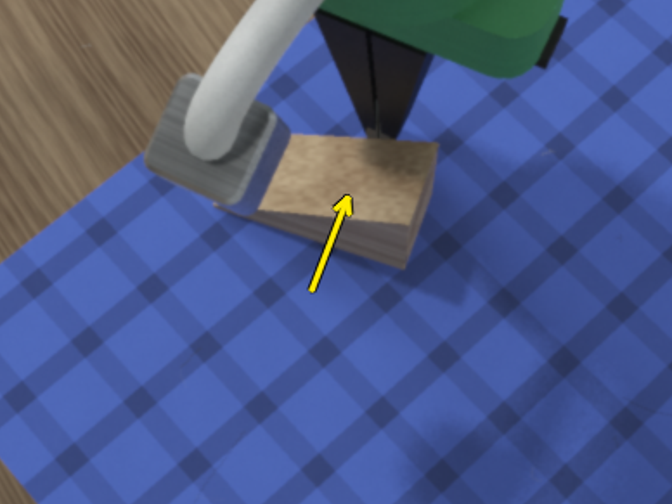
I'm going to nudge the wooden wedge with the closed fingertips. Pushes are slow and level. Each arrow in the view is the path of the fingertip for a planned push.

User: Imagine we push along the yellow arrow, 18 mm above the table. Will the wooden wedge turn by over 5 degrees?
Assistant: No
